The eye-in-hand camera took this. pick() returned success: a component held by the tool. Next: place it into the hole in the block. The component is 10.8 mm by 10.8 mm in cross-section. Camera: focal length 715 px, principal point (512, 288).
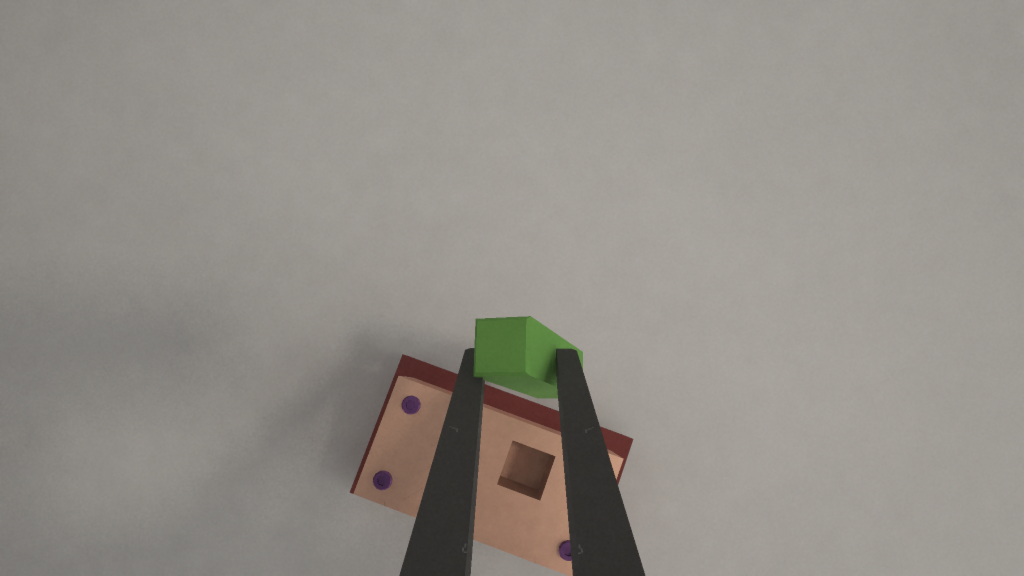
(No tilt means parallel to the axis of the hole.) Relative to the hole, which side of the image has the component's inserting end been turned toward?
Right

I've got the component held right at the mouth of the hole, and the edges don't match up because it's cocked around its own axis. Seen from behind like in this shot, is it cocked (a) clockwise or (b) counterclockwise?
b

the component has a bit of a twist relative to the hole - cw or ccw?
ccw

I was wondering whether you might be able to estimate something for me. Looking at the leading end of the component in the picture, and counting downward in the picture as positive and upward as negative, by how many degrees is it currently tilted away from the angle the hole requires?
+6.3°

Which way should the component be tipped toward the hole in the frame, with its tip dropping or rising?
rising

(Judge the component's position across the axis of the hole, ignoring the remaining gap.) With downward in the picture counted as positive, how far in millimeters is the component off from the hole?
-22 mm

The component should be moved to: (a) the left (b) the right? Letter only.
a

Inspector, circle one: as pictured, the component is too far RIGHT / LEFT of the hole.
Right

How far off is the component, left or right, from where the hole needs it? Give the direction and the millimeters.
8 mm right
